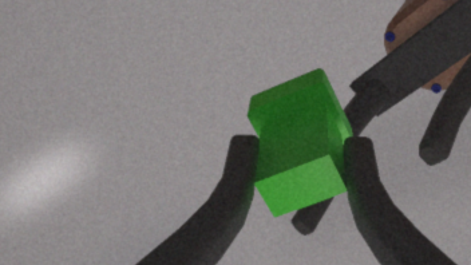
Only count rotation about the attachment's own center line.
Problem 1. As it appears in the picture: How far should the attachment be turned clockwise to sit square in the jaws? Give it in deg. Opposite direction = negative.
25

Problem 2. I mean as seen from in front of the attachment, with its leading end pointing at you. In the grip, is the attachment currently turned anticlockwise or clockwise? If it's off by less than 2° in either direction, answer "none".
Clockwise
